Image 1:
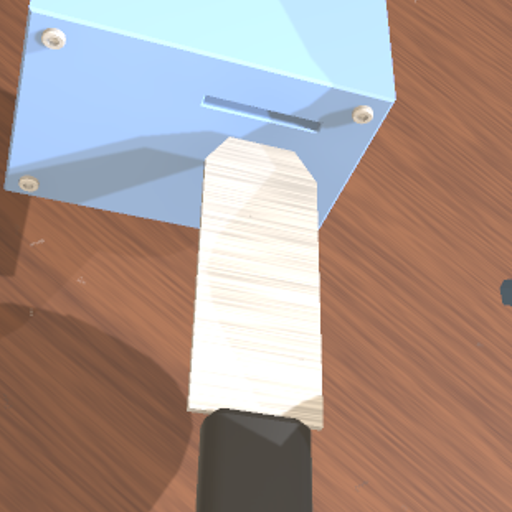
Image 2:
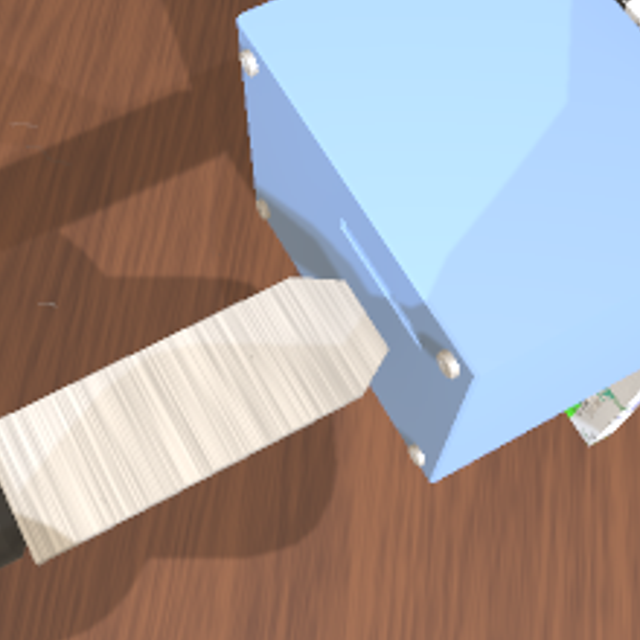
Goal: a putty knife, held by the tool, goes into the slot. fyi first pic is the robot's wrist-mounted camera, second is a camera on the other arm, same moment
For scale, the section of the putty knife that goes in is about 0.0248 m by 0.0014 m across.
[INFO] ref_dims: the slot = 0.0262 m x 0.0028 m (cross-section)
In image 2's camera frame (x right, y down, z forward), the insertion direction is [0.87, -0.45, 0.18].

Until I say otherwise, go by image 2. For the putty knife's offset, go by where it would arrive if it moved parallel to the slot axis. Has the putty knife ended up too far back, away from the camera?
Yes
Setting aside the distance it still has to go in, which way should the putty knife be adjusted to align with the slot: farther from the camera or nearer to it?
Nearer
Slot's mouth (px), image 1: (262, 114)
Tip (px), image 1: (261, 145)
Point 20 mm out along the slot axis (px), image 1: (261, 184)
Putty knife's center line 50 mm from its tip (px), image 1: (257, 340)
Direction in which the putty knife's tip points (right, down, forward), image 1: [-0.01, -0.81, 0.59]
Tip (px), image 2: (366, 315)
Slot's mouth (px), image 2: (381, 283)
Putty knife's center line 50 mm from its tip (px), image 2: (100, 449)
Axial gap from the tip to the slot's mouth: 3.4 mm
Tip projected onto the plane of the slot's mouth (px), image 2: (383, 306)
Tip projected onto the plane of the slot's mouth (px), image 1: (261, 134)
